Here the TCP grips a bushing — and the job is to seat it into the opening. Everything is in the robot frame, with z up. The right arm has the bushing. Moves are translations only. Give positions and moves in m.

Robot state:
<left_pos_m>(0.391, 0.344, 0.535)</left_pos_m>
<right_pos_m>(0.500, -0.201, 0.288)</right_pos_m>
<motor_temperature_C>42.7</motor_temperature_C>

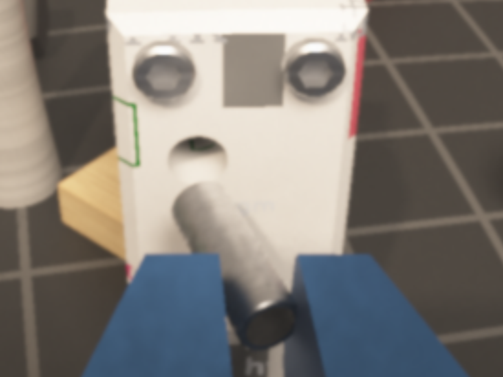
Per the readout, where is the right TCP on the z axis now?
0.288 m

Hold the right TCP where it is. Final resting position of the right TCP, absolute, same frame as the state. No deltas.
(0.500, -0.201, 0.288)

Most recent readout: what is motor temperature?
42.7 C
